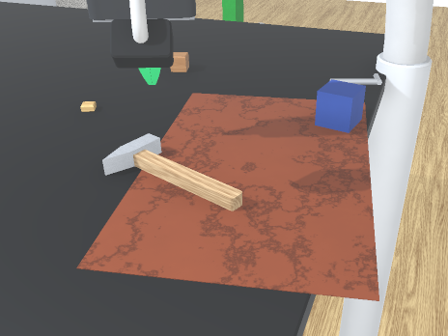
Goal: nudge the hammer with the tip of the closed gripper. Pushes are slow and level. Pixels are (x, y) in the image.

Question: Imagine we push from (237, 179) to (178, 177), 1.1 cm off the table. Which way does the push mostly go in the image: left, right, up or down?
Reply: left

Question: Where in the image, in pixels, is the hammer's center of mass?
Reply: (140, 155)

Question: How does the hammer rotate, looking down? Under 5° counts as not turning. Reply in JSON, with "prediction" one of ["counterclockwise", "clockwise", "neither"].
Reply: {"prediction": "clockwise"}
